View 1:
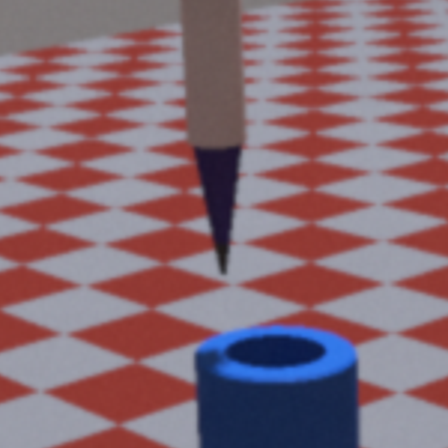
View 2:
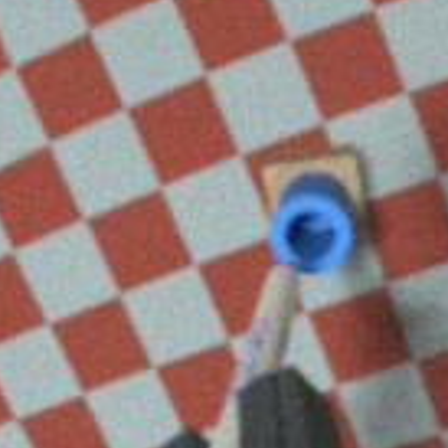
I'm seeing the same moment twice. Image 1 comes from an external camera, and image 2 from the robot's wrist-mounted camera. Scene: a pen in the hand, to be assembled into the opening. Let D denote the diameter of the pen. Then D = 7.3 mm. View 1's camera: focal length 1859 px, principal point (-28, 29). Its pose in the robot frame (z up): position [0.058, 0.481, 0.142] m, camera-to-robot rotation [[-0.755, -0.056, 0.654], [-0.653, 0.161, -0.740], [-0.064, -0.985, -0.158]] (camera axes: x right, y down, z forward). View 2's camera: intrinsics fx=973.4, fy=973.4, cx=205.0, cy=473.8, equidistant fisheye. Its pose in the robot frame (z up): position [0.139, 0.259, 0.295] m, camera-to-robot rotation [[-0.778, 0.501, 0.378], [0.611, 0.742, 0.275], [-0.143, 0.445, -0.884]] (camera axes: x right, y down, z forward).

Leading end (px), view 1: (223, 274)
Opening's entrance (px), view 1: (275, 351)
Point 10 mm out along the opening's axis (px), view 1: (272, 272)
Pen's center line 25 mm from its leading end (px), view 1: (214, 76)
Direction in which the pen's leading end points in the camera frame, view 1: [0.07, 0.99, 0.16]
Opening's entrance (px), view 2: (310, 235)
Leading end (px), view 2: (288, 262)
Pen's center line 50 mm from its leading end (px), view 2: (271, 328)
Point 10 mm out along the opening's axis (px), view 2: (308, 244)
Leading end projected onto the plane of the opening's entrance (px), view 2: (291, 253)
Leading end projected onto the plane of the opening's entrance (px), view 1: (226, 344)
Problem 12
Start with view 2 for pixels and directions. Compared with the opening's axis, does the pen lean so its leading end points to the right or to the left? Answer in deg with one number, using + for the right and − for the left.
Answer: 0
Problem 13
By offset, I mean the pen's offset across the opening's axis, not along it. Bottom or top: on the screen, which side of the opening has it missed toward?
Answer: bottom
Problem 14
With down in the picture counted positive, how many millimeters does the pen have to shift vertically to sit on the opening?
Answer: -4.7 mm
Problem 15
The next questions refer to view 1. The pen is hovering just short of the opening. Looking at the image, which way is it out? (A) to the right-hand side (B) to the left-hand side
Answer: B
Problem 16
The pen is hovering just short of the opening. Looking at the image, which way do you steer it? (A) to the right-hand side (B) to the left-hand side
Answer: A
